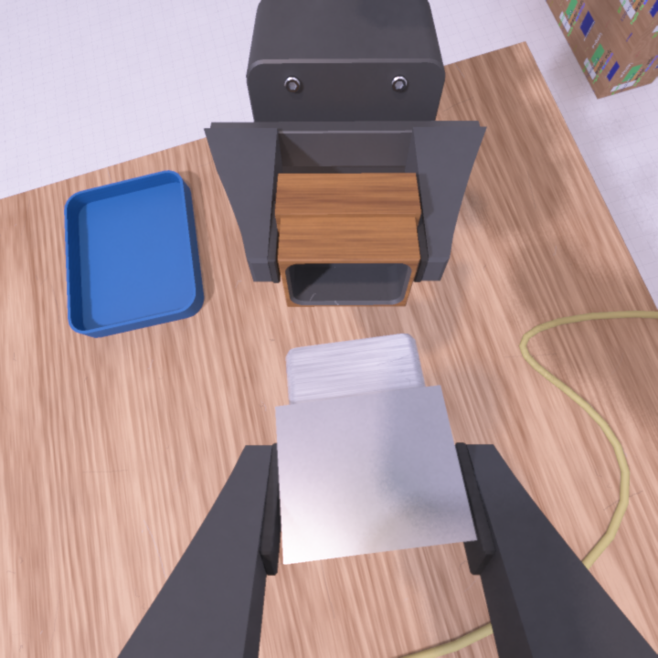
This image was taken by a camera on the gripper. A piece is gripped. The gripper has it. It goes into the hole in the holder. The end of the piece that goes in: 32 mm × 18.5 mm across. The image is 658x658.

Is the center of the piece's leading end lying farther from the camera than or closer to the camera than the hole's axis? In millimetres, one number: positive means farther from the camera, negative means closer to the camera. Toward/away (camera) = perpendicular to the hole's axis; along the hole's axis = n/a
-3.7

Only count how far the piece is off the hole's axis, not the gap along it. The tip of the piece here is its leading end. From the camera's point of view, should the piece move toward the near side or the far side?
Toward the far side.

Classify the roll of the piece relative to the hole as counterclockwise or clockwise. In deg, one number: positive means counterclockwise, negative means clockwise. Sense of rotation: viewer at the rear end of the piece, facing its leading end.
4

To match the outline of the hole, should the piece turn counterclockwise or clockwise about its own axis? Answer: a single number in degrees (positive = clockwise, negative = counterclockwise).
4

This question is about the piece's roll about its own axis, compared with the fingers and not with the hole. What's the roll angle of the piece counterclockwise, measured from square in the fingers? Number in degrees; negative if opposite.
4

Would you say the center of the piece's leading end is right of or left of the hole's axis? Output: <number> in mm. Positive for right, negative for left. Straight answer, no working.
0.3

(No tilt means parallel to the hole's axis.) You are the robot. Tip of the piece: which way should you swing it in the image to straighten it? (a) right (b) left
a

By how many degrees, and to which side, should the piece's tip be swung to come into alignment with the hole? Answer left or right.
6 degrees, right

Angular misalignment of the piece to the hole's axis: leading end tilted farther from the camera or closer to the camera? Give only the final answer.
Closer

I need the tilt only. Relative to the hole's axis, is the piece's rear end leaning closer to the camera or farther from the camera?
Farther

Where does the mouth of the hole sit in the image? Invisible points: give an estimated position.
(347, 285)

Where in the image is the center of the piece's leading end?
(350, 353)

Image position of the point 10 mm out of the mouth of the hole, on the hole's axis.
(348, 315)

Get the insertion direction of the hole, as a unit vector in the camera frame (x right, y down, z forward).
[0.00, -0.88, 0.47]

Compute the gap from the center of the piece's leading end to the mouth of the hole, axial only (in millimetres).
23.5 mm

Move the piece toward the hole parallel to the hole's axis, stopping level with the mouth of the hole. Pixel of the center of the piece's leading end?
(348, 278)

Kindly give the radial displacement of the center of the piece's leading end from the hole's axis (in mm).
3.7 mm
